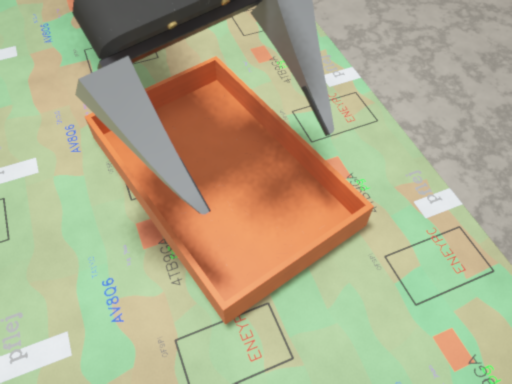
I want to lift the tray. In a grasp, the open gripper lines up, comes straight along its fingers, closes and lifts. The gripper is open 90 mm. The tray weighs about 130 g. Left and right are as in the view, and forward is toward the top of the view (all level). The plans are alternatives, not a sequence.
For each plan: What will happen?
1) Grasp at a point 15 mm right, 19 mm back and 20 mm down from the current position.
The fingers miss it, and close on air.
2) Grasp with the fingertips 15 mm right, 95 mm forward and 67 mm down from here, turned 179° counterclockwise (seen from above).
It's held firmly, and lifts cleanly.
